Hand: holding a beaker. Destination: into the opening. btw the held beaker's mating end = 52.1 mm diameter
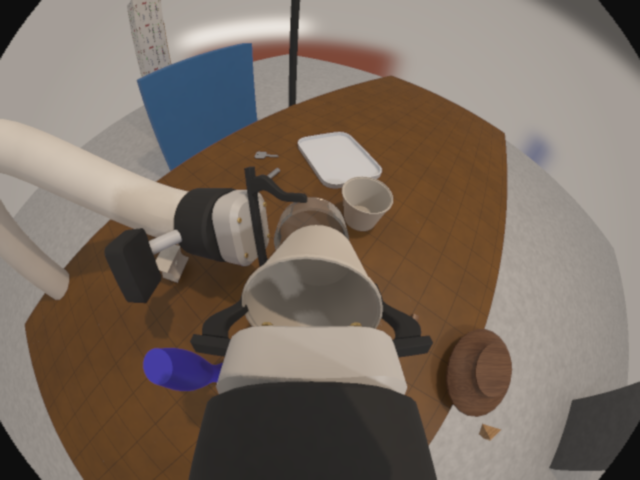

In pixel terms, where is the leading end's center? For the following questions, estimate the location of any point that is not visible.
[317, 258]
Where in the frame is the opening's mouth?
[311, 243]
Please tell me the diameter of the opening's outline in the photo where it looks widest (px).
69 px
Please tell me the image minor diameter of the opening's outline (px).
61 px
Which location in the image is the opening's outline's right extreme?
[346, 243]
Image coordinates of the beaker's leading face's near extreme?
[317, 225]
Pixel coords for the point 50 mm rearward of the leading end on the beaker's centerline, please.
[311, 309]
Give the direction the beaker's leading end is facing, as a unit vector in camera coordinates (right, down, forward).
[0.05, -0.48, 0.87]
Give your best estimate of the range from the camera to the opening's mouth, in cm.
17.8 cm
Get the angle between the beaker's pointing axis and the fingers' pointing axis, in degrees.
5°
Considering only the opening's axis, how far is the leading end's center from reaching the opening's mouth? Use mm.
18.5 mm
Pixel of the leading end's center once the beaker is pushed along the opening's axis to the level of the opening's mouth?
[317, 245]
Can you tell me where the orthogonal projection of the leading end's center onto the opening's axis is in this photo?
[311, 255]
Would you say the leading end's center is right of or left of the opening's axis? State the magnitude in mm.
Right, 4.4 mm
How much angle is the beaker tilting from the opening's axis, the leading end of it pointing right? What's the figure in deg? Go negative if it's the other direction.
5
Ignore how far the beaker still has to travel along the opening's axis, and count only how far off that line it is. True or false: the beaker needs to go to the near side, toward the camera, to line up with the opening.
True
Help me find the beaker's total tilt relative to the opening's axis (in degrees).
5°
